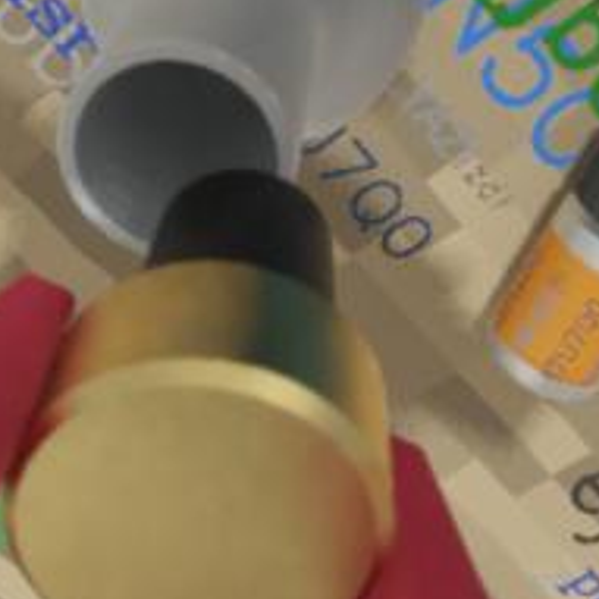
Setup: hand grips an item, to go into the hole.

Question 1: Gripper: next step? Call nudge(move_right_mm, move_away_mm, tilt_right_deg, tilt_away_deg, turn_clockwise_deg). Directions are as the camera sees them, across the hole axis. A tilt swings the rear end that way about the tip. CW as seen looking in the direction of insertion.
nudge(-7.7, -5.9, -2, 2, 0)
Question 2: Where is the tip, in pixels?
(244, 250)
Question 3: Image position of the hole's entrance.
(176, 158)
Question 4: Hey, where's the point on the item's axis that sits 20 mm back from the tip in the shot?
(222, 380)
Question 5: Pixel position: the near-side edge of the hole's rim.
(204, 65)
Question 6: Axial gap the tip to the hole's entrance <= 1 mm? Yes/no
Yes
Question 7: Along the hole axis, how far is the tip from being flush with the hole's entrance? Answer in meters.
0.0005 m
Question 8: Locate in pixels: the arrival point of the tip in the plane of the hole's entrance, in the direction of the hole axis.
(245, 247)
